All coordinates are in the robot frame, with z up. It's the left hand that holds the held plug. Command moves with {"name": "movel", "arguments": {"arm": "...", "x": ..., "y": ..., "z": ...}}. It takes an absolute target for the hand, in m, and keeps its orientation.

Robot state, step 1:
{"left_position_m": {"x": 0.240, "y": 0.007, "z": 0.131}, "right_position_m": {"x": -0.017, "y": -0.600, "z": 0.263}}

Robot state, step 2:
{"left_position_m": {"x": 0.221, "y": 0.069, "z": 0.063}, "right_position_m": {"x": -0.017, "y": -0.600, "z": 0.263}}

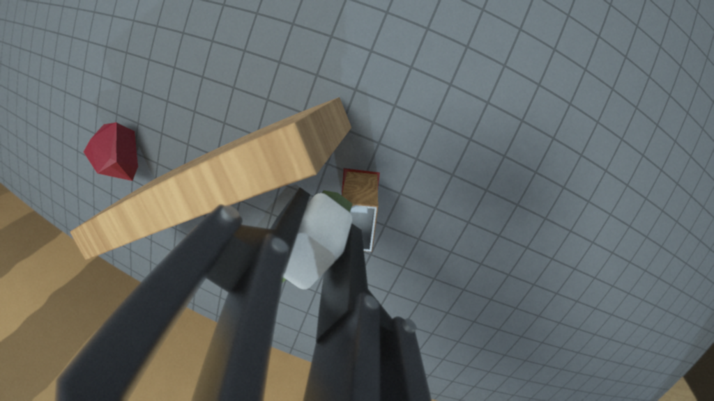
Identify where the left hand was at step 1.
{"x": 0.240, "y": 0.007, "z": 0.131}

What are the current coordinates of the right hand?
{"x": -0.017, "y": -0.600, "z": 0.263}

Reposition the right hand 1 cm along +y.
{"name": "movel", "arguments": {"arm": "right", "x": -0.017, "y": -0.590, "z": 0.263}}
